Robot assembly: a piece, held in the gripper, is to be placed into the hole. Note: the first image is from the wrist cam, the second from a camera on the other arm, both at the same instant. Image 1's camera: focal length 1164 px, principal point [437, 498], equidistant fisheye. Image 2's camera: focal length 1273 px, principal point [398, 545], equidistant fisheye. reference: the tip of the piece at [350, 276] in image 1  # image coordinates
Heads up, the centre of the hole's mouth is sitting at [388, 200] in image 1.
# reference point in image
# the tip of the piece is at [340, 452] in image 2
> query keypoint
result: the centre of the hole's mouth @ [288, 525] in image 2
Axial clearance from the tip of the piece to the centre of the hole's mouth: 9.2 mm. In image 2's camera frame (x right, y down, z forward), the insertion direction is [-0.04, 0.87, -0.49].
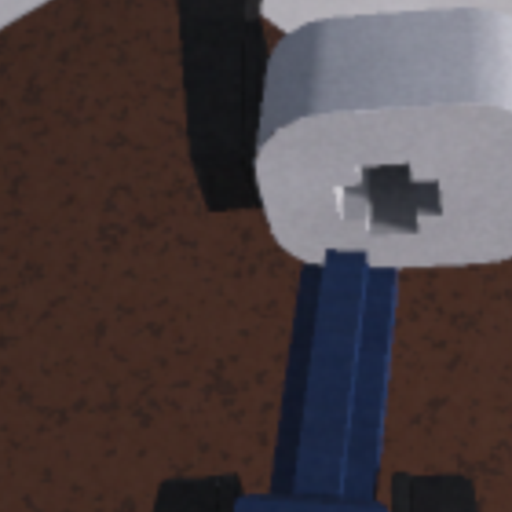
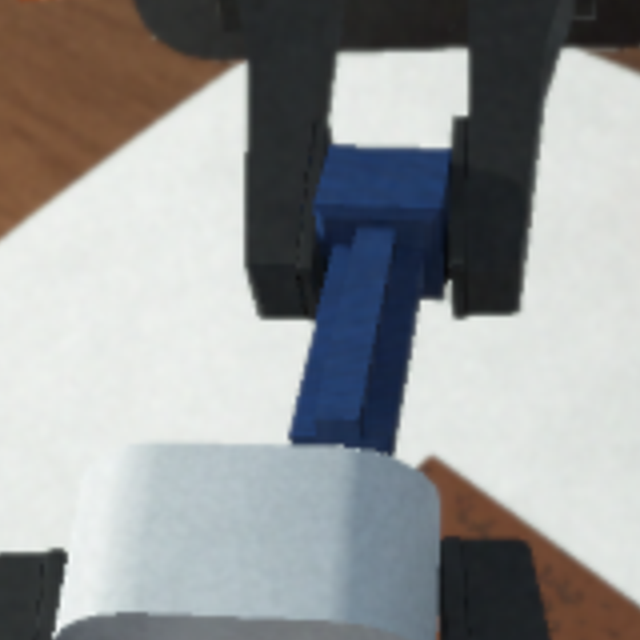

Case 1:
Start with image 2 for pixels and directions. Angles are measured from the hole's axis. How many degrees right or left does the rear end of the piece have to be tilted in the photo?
6° left.
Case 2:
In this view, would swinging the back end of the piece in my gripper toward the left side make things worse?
No
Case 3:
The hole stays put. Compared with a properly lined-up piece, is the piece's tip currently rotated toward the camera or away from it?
The tip is rotated 5° toward the camera.
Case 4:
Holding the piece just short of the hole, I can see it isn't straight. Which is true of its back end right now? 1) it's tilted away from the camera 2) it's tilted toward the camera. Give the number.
1
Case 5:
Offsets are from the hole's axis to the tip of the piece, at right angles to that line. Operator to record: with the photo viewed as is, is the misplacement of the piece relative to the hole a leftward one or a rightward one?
Rightward
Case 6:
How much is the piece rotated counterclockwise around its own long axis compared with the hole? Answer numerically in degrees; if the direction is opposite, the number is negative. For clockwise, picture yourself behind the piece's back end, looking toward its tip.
-4
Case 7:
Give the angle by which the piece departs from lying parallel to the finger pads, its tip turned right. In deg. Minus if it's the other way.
-5
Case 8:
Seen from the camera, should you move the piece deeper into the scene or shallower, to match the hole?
Shallower
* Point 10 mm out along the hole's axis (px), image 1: [387, 271]
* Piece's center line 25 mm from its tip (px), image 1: [323, 495]
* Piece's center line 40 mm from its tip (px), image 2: [394, 190]
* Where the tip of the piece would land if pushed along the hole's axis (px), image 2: [334, 535]
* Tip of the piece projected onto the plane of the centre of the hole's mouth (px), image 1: [353, 212]
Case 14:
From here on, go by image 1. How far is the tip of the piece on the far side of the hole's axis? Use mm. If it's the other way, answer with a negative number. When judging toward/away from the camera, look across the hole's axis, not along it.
2.0
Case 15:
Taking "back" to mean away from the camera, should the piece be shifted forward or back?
forward
